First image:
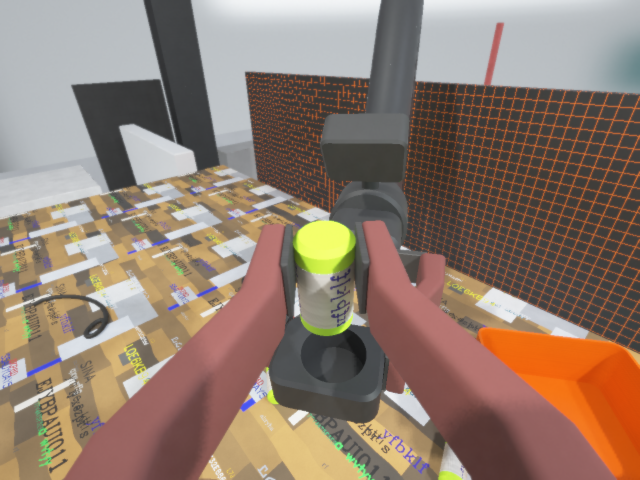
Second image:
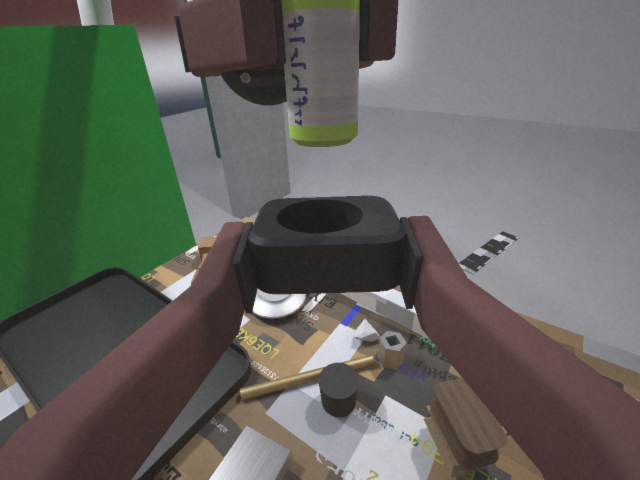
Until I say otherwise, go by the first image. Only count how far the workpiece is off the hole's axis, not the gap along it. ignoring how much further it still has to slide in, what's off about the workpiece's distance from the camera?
it's too close
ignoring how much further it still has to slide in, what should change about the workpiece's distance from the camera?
make it farther
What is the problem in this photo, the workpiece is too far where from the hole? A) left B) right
A
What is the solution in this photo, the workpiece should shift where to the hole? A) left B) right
B
